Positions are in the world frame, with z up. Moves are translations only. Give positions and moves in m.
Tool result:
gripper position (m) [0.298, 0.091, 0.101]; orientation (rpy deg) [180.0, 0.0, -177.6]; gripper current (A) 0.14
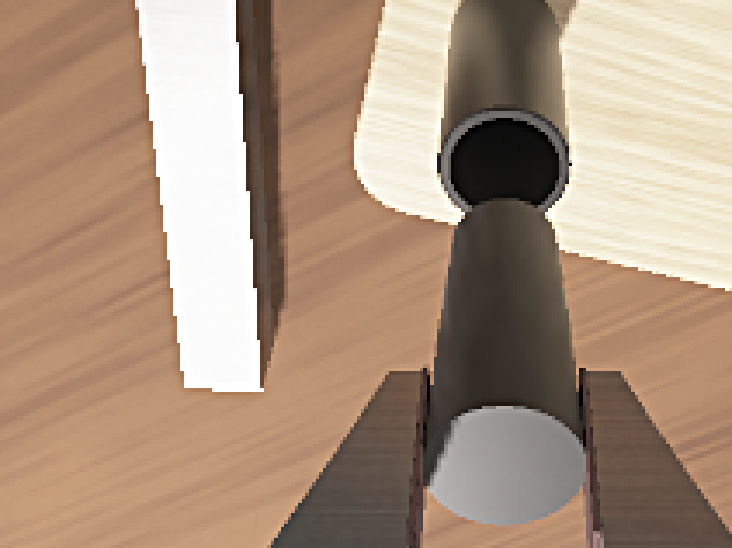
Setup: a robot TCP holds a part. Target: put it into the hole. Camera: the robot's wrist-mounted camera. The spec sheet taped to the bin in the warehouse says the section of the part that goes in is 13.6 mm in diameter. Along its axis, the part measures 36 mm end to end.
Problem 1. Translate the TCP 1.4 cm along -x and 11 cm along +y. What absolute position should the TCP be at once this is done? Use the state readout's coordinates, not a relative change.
[0.284, 0.201, 0.101]
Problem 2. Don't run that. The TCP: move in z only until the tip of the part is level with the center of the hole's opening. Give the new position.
[0.298, 0.091, 0.084]
